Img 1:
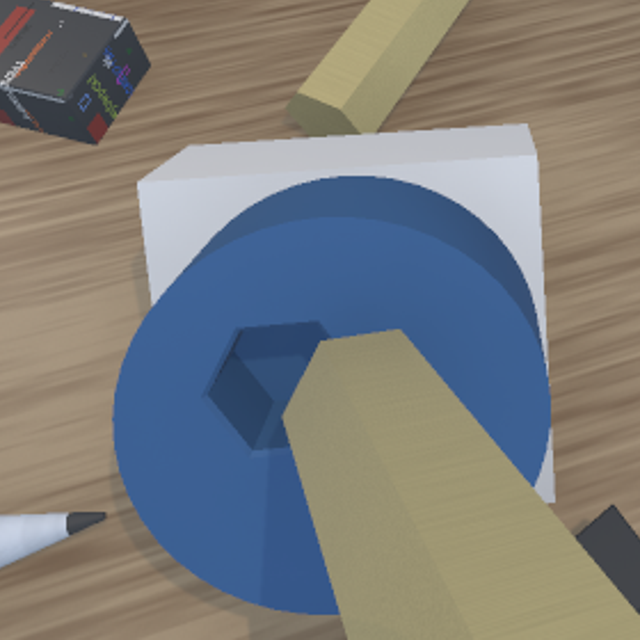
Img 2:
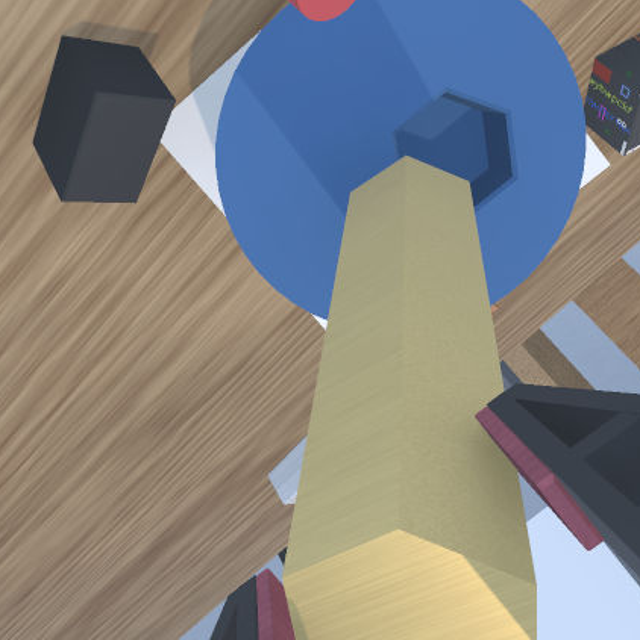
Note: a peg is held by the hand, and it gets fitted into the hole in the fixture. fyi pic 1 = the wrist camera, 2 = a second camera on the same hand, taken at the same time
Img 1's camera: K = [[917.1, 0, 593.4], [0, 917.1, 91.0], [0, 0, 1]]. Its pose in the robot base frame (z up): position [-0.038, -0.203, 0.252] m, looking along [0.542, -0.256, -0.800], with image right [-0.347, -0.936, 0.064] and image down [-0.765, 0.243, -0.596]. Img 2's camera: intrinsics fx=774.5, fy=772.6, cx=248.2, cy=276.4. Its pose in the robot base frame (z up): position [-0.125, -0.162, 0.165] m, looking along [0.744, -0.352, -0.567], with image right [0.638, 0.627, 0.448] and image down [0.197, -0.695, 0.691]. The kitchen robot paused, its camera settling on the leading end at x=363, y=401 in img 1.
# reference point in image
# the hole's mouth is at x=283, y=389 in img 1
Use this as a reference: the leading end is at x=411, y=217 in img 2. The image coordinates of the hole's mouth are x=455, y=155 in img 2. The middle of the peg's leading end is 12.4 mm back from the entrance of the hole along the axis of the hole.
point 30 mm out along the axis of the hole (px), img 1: x=249, y=472
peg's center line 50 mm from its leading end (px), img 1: x=428, y=518
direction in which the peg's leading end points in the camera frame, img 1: [-0.41, -0.03, 0.91]
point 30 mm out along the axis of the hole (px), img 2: x=489, y=167
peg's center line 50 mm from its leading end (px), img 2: x=410, y=338
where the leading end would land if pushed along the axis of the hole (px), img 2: x=402, y=209
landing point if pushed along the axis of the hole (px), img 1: x=370, y=372
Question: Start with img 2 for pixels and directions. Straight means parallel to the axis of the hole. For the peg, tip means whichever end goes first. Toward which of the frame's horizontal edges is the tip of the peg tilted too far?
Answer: Toward the top edge
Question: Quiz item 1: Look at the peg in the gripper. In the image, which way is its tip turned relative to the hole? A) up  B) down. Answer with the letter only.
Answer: A
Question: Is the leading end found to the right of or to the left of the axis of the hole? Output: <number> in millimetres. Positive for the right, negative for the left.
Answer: -12
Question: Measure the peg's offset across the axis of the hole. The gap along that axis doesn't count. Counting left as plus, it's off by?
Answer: 12 mm
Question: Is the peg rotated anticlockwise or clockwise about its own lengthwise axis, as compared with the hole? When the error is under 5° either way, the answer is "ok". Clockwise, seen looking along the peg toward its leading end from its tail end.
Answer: ok
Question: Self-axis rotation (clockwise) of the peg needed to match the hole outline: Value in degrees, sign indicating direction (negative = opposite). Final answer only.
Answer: -2
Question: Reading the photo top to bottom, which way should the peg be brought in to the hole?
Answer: Toward the top
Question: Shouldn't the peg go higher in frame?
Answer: Yes
